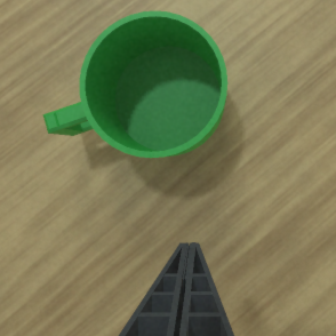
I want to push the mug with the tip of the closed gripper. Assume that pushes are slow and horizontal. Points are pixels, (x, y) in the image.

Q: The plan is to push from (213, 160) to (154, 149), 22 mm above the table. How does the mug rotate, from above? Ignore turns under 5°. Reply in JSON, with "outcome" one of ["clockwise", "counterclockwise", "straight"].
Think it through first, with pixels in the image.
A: In the image, it goes mostly left.
The center of mass is at (155, 95).
The push's line passes below the center of mass.
Pushing left, below the center of mass, turns it clockwise.
Answer: {"outcome": "clockwise"}
